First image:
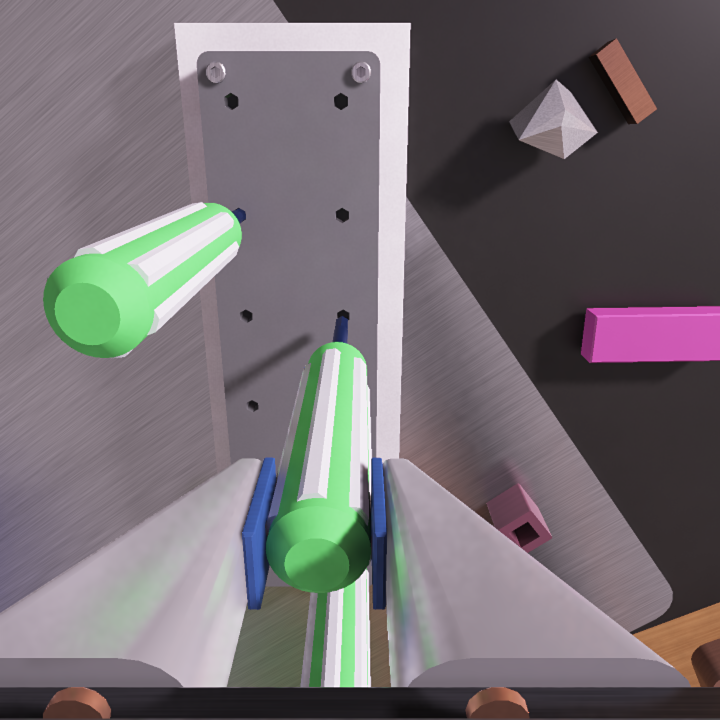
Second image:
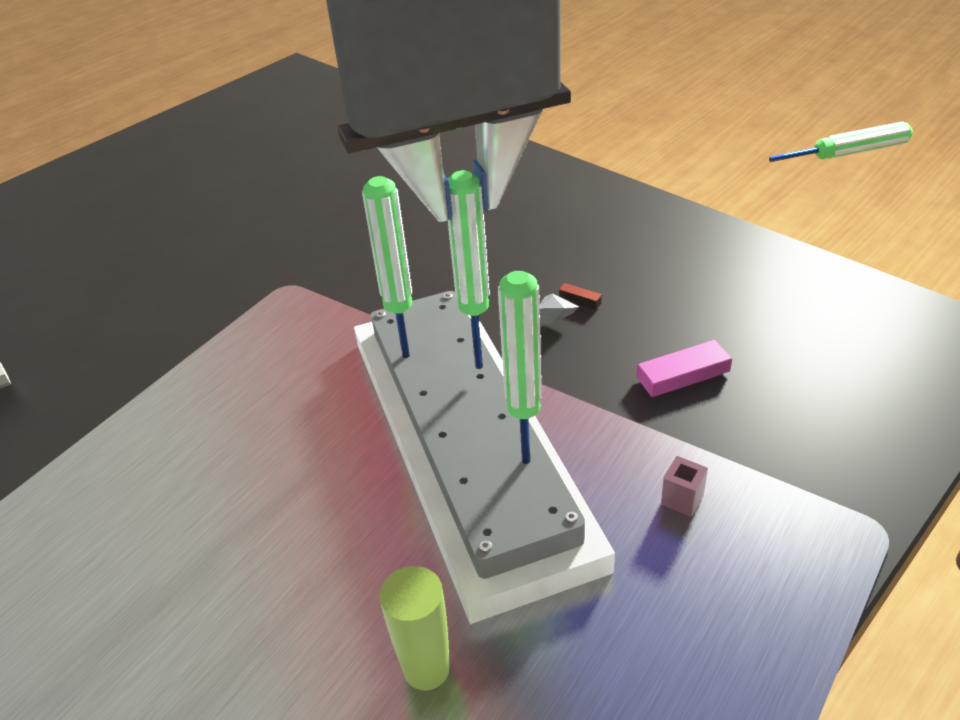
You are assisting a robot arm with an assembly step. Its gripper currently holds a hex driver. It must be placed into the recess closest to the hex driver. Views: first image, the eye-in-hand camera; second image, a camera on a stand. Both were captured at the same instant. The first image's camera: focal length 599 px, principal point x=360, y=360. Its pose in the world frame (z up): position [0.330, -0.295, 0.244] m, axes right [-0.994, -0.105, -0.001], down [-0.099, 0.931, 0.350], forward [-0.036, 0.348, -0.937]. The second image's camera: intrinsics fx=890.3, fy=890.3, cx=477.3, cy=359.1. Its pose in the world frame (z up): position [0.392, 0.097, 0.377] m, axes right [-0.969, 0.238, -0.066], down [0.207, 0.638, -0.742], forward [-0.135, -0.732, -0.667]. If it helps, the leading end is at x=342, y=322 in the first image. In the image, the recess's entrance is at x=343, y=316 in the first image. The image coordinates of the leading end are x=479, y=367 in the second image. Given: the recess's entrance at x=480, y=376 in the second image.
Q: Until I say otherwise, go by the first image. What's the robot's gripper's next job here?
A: It's lined up and straight, so slide it straight in.
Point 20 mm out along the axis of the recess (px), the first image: x=341, y=335
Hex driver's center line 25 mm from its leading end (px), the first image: x=339, y=348
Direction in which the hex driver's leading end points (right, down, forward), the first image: [0.00, -0.35, 0.94]
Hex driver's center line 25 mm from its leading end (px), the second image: x=475, y=330
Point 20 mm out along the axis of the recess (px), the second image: x=477, y=347
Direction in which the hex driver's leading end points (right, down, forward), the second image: [0.07, 0.74, 0.67]
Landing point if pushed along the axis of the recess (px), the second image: x=479, y=376
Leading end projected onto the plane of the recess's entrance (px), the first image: x=342, y=316
